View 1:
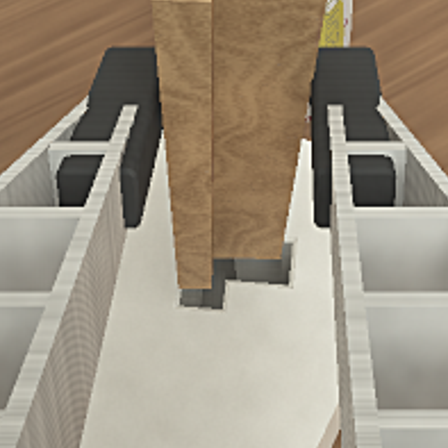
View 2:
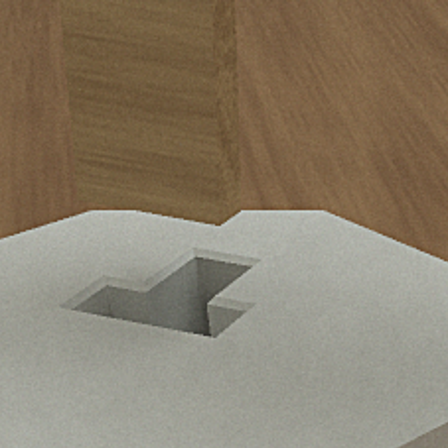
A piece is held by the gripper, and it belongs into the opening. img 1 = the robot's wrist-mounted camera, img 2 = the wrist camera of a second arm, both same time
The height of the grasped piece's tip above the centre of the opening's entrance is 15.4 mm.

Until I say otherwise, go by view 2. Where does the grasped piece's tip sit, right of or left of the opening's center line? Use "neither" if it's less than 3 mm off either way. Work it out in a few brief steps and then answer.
Leading end at (183, 190), opening at (183, 286)
Gap along the axis ≈ 15.4 mm
Pushed straight in, it lands at (197, 290)
Its miss has a component of 13.6 px right
Scale that way ≈ 6.93 px/mm
Offset = 13.6 / 6.93 = 2.0 mm
So: neither
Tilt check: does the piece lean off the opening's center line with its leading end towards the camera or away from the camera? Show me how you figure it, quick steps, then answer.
If it were straight, the piece would be seen about 69° from end-on
It's seen about 71° from end-on
Its back end leans 71 - 69 = 2° away from the camera, so its leading end points towards the camera
So: Towards
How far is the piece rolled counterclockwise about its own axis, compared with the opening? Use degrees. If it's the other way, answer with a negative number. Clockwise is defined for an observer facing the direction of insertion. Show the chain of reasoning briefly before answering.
Across its leading end, its midline runs from (116, 178) to (252, 203)
Matched to the opening, that would run from (119, 176) to (249, 205)
So it's rolled about 5° counterclockwise
So: 5
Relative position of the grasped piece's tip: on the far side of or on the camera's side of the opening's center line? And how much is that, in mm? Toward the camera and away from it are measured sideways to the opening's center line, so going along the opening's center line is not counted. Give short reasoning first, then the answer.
View 2: leading end at (183, 190), opening at (183, 286)
View 1: leading end at (231, 241), opening at (238, 257)
Let g be the gap along the axis, d the offset away from view 2's camera, and s the offset to the right in view 2
s ≈ 2.0 mm
In view 2 it looks 13.2 mm out along the axis: 0.91 g + 0.42 d = 13.2
In view 1 it looks -1.2 mm across the axis (right is positive): 0.93 d + 0.36 s = -1.2
Solving: g = 15.5 mm, d = -2.1 mm
So: 2.1 mm to the camera's side
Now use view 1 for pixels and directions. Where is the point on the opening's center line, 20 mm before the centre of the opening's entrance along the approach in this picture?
(234, 220)
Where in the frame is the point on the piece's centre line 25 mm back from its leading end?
(233, 194)
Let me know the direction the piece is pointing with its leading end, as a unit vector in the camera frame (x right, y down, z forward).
[-0.07, 0.53, 0.85]
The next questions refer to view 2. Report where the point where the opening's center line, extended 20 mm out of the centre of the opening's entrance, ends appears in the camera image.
(164, 155)
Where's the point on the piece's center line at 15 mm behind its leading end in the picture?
(178, 83)
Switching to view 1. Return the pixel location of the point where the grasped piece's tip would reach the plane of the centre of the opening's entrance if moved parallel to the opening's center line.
(234, 269)
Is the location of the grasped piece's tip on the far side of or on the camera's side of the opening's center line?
Camera's side
